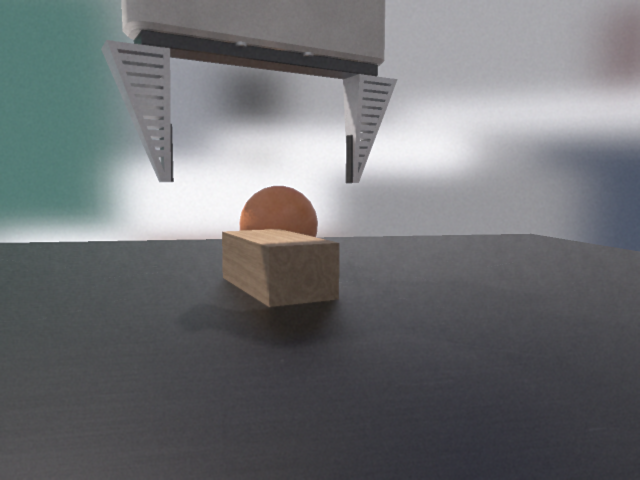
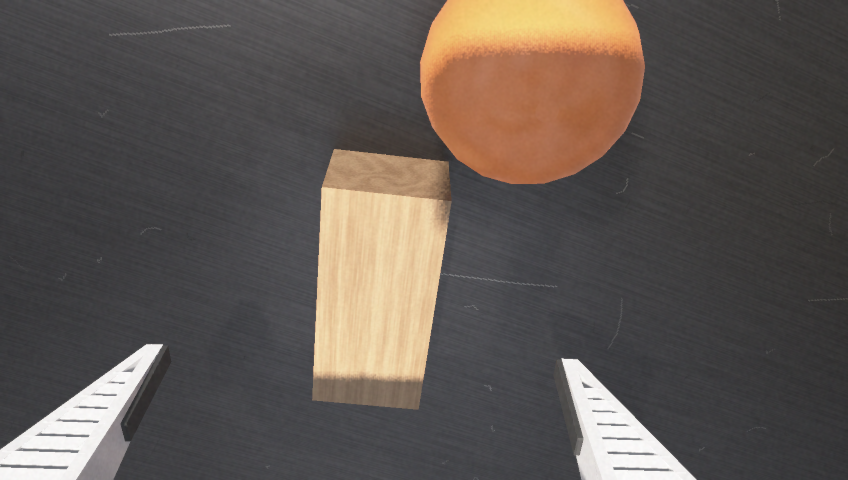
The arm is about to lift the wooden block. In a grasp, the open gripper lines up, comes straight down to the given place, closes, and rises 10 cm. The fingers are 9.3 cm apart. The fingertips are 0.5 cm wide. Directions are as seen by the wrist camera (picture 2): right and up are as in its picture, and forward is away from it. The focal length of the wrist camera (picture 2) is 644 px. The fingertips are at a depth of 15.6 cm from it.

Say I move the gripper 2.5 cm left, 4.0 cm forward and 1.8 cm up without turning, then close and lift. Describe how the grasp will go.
It's held firmly, and lifts cleanly.

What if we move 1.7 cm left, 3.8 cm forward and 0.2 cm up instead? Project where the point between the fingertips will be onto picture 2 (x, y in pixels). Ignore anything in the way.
[318, 328]
